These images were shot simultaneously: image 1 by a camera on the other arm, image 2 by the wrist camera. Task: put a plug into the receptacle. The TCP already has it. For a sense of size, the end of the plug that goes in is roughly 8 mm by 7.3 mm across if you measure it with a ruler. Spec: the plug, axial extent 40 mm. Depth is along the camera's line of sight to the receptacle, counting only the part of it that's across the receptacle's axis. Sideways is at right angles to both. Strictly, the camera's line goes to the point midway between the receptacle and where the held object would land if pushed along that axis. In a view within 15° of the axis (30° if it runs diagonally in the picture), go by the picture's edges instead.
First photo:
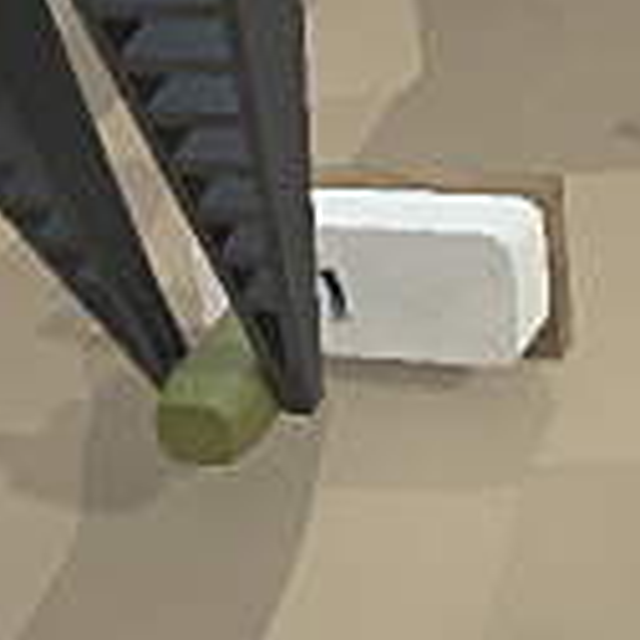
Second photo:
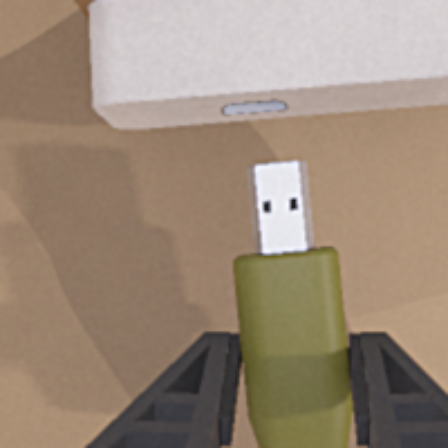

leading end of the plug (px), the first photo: (305, 292)
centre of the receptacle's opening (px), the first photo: (317, 293)
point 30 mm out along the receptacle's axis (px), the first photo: (233, 379)
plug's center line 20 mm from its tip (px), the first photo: (252, 359)
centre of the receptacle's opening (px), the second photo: (254, 107)
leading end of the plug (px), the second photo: (276, 163)
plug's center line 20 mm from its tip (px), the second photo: (290, 310)
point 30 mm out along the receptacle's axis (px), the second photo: (271, 320)
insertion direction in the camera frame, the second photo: [-0.08, -0.99, 0.13]
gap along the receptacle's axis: 8.8 mm
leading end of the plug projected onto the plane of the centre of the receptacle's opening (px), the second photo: (271, 100)
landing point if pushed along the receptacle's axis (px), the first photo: (328, 269)
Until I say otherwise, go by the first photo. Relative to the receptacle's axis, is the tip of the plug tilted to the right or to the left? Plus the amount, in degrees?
3.9° left
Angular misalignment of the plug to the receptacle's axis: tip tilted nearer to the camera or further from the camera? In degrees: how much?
2.5° nearer
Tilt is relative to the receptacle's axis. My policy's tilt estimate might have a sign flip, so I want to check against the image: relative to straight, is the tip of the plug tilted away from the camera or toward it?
The tip is tilted toward the camera.
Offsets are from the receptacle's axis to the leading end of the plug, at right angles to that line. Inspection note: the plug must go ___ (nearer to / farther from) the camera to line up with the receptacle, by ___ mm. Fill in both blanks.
Farther from, 4.8 mm
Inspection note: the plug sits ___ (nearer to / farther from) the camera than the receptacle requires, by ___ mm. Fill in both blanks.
Nearer to, 4.8 mm
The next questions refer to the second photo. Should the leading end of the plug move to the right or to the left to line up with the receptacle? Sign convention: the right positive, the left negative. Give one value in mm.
-2.5
